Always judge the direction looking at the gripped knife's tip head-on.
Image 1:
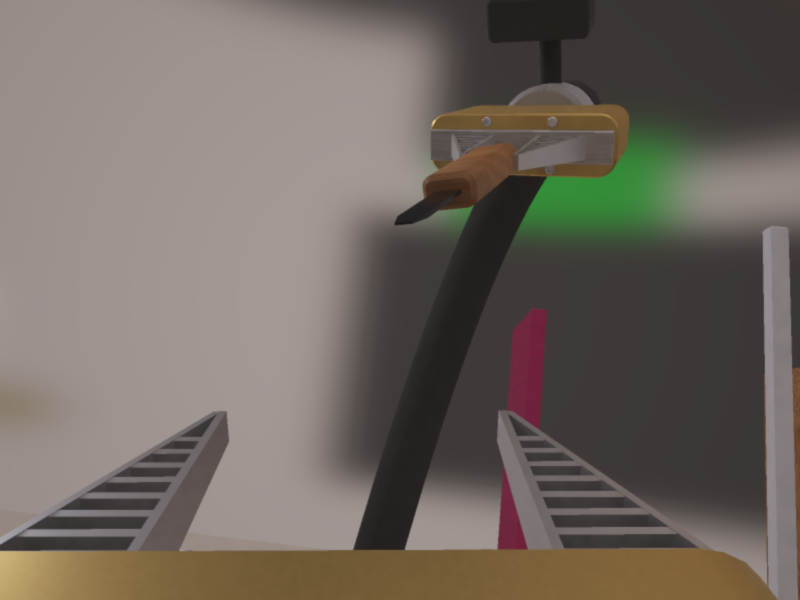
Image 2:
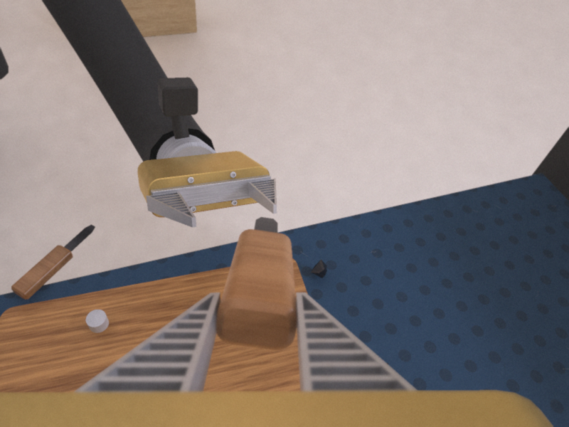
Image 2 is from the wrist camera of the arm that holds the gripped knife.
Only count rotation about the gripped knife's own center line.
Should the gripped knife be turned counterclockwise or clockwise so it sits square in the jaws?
clockwise
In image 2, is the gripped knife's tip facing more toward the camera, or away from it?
away
